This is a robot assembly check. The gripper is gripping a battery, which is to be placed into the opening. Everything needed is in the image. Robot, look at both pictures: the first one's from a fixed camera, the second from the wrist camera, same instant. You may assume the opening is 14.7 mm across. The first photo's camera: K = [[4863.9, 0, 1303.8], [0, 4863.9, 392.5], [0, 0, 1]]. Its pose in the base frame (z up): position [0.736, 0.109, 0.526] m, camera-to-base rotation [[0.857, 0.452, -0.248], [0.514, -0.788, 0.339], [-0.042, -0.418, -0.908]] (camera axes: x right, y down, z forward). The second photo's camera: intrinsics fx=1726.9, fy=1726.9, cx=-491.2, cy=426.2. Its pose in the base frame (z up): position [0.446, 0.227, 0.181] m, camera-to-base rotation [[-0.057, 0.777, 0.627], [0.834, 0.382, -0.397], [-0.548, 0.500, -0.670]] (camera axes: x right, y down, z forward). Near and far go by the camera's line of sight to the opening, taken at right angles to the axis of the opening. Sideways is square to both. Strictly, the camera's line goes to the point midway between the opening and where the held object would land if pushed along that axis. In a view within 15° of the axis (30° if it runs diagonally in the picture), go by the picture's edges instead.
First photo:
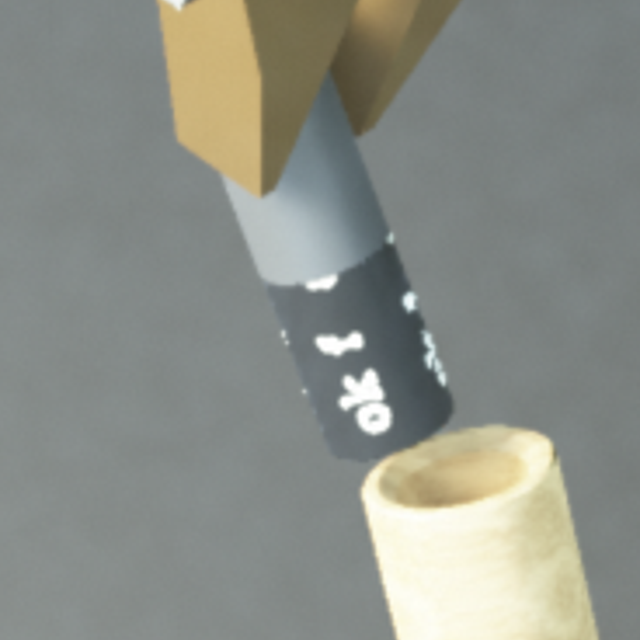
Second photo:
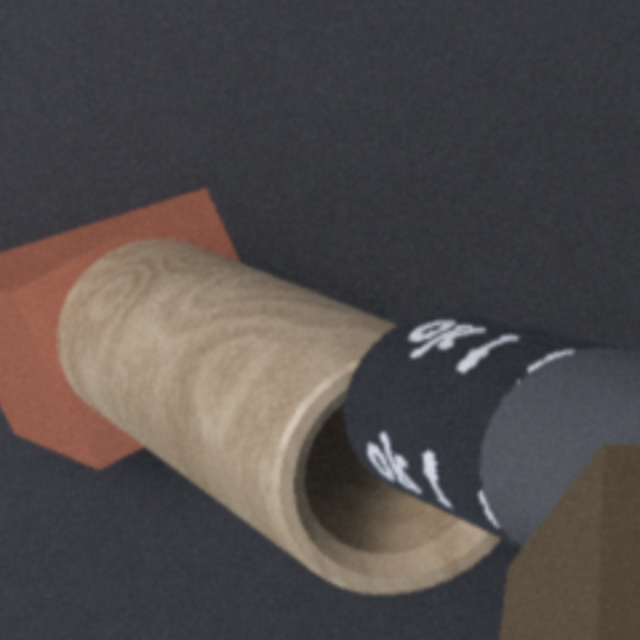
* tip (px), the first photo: (392, 428)
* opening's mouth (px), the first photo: (459, 469)
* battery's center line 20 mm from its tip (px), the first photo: (330, 267)
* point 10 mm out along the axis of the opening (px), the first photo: (439, 387)
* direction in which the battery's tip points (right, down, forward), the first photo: [0.24, 0.86, 0.46]
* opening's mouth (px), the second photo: (405, 473)
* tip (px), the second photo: (438, 404)
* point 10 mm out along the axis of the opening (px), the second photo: (473, 511)
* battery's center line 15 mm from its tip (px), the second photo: (540, 439)
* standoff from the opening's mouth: 4.9 mm
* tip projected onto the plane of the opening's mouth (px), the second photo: (406, 389)
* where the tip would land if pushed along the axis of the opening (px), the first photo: (401, 468)
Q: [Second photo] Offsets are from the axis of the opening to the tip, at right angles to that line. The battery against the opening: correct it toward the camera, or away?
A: away
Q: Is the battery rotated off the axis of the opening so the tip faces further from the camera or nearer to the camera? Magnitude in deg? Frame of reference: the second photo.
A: 6 deg further
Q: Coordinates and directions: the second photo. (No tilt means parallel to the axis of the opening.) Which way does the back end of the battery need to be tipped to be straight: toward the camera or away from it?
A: The back end needs to be tipped away from the camera.
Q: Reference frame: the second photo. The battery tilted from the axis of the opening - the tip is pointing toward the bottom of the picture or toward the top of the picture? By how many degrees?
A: 3 deg down
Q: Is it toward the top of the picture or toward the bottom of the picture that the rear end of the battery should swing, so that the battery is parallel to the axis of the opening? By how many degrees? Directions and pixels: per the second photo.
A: 3 deg down
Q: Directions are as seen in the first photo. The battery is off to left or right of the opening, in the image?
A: Left
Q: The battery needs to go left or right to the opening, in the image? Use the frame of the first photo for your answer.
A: Right
